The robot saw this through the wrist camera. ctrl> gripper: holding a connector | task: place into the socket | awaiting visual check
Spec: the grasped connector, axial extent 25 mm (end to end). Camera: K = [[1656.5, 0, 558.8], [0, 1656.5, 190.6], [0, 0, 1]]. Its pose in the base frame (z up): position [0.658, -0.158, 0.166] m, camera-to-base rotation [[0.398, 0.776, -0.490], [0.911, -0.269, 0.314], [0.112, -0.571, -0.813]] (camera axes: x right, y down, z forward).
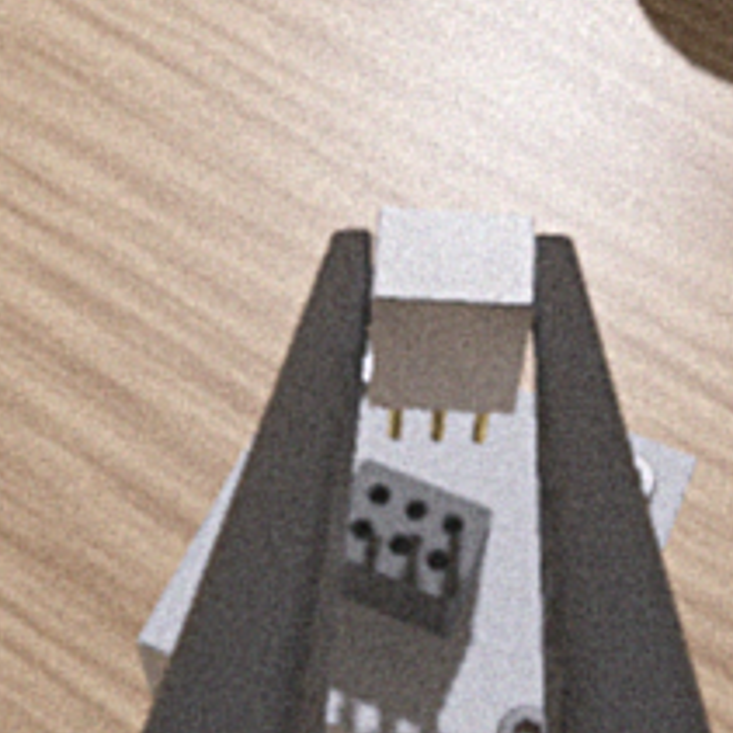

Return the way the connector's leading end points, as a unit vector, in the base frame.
[0.00, 0.00, -1.00]

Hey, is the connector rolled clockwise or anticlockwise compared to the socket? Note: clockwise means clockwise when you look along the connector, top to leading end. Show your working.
Across its leading end, its midline runs from [389, 414] to [484, 418]
Matched to the socket, that would run from [394, 399] to [481, 434]
So it's rolled about 22° anticlockwise
Answer: Anticlockwise

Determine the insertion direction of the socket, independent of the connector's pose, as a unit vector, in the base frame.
[0.00, 0.00, -1.00]

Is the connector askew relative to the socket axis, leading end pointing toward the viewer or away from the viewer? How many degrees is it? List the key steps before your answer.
If it were straight, the connector would be seen about 27° from end-on
It's seen about 27° from end-on
Its top leans 27 - 27 = 0°
Answer: 0°

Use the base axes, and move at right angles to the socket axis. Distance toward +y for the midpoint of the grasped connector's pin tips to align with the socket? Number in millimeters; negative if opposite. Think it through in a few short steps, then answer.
Move to the right ≈ -1.5 mm, along [0.44, 0.90, 0.00]
Move away from the viewer ≈ -5.9 mm, along [-0.90, 0.44, 0.00]
y: -1.5 × 0.9 + -5.9 × 0.44 = -3.9 mm
Answer: -3.9

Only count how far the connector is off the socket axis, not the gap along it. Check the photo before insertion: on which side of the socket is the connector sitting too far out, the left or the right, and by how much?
The right, 1.5 mm

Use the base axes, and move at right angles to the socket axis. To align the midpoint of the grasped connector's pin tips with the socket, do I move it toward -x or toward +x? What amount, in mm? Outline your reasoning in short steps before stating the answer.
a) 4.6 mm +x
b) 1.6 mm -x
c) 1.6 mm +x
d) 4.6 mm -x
Move to the right ≈ -1.5 mm, along [0.44, 0.90, 0.00]
Move away from the viewer ≈ -5.9 mm, along [-0.90, 0.44, 0.00]
x: -1.5 × 0.44 + -5.9 × -0.9 = 4.6 mm
Answer: a

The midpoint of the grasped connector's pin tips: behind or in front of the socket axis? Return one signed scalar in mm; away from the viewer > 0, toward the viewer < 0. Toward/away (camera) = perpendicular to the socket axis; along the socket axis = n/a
5.9

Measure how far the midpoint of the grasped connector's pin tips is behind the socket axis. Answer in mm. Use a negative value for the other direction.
5.9

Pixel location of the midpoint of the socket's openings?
[407, 527]

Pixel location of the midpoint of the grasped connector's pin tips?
[437, 416]

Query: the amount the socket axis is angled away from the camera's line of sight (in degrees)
23

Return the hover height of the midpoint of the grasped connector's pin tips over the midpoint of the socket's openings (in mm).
9.8

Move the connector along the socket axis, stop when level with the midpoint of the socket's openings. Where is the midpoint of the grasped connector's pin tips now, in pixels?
[431, 467]
